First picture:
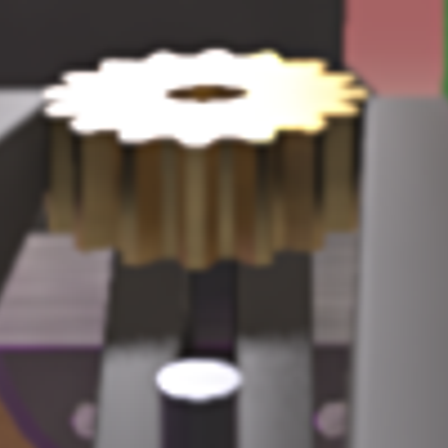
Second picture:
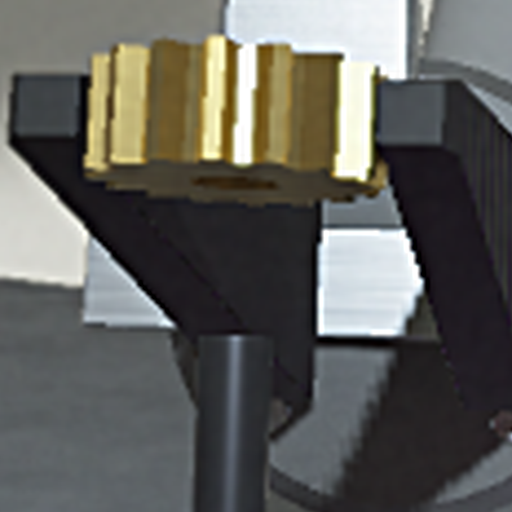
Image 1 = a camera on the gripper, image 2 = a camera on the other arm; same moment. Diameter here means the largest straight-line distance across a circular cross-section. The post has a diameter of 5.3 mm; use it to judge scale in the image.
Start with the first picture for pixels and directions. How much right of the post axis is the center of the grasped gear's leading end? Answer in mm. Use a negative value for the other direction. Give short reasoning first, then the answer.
Leading end at x=207, y=210, post at x=200, y=378
Gap along the axis ≈ 10.6 mm
Pushed straight on, it lands at x=205, y=367
Its miss has a component of 4.4 px right
Scale that way ≈ 15.13 px/mm
Offset = 4.4 / 15.13 = 0.3 mm
=> 0.3

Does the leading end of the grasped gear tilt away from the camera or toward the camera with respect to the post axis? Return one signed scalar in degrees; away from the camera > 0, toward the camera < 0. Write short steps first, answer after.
If it were straight, the grasped gear would be seen about 73° from end-on
It's seen about 71° from end-on
Its tail end leans 73 - 71 = 2° toward the camera, so its leading end points away from the camera
=> 2

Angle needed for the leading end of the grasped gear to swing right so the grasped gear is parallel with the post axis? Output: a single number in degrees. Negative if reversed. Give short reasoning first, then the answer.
Leading end at x=207, y=210
10 mm back along its center line: x=206, y=61
If it were straight, that would be at x=209, y=61
The difference has a component of 2.7 px left
At about 15.13 px/mm, that's 2.7 / 15.13 = 0.2 mm
Its tail end leans asin(0.2 / 10) = 1° that way, so its leading end points right
=> -1
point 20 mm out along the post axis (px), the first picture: x=204, y=76
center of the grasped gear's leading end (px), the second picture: x=234, y=183
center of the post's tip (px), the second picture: x=235, y=336
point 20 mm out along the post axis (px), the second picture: x=245, y=57
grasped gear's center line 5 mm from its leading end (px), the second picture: x=238, y=113
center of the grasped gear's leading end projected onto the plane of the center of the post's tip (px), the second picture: x=229, y=335
